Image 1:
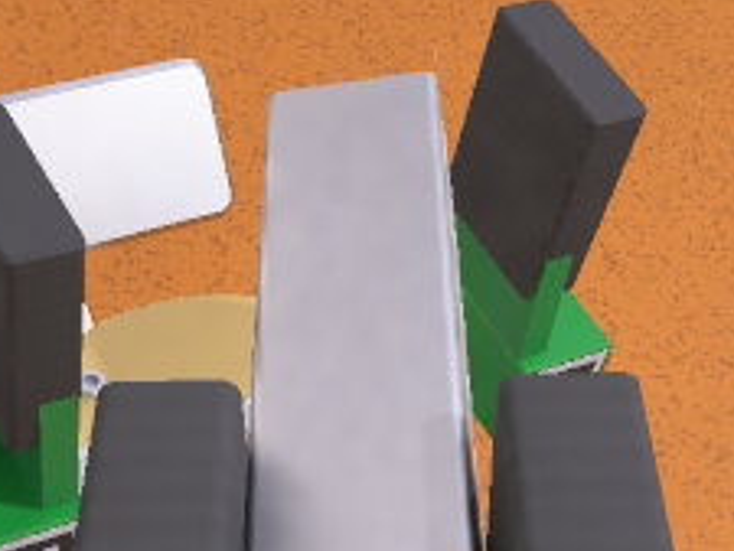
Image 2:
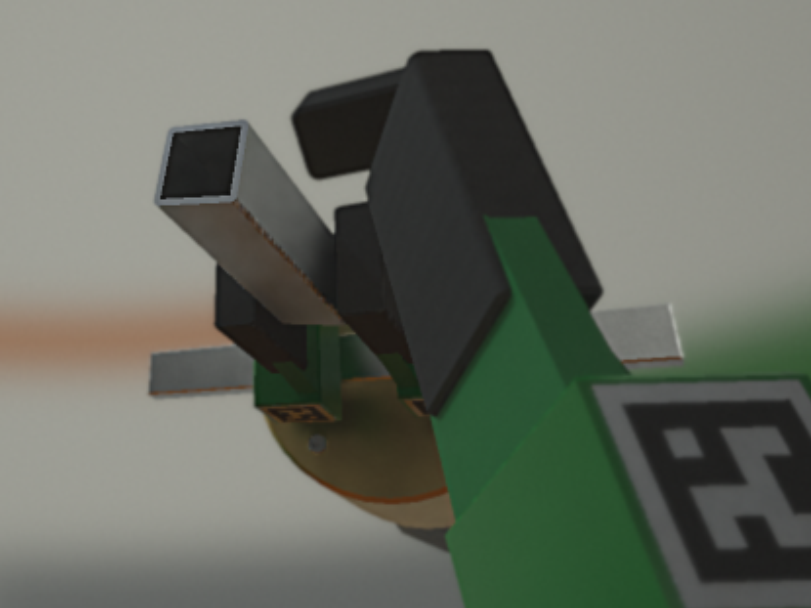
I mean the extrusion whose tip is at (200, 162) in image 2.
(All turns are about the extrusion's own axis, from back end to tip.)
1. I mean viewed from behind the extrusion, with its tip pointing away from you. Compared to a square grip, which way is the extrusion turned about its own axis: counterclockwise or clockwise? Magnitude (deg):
8° counterclockwise
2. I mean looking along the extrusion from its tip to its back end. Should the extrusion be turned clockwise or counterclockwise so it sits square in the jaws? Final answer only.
counterclockwise
